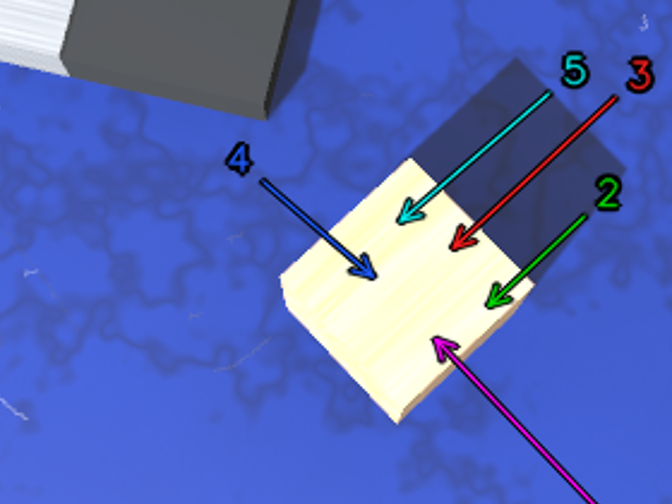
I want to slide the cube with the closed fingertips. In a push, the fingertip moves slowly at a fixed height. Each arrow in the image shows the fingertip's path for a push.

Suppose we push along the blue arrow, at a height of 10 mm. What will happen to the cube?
It slides along with almost no turn.
